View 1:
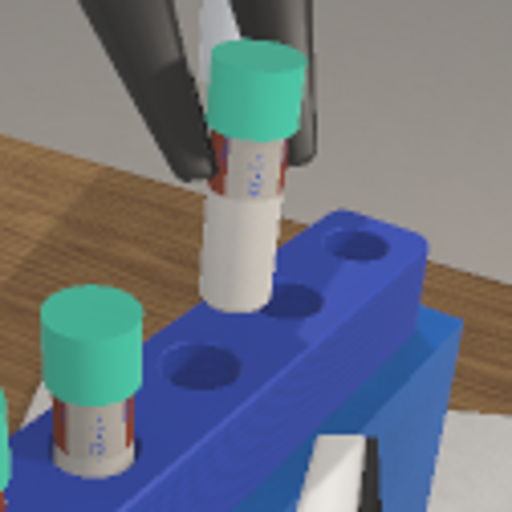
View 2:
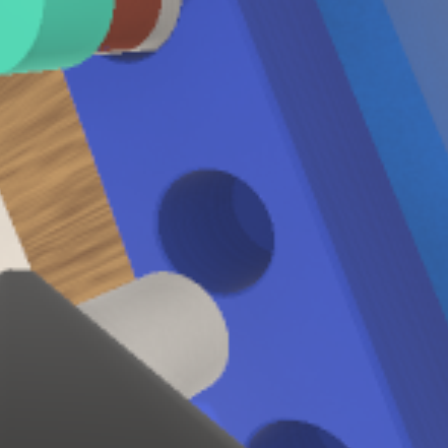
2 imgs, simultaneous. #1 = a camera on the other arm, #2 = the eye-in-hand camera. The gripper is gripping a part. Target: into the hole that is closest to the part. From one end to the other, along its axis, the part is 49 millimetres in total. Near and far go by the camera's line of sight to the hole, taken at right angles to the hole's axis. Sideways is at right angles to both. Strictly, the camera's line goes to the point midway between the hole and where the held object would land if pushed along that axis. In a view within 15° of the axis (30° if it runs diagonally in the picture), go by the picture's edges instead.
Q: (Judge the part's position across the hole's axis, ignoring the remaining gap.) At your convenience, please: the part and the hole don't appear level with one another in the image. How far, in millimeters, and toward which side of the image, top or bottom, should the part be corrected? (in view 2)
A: Toward the top, 8.4 mm
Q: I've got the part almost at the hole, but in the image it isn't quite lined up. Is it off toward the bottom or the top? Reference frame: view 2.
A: bottom
